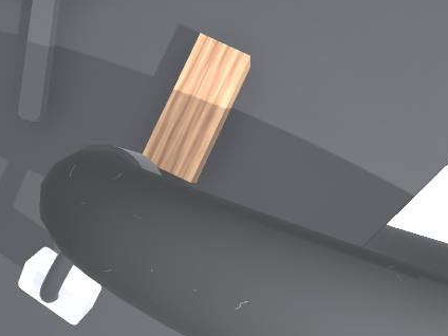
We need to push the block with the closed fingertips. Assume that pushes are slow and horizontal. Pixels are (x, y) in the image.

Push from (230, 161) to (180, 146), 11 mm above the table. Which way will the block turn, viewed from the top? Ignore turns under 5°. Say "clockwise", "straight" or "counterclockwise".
clockwise
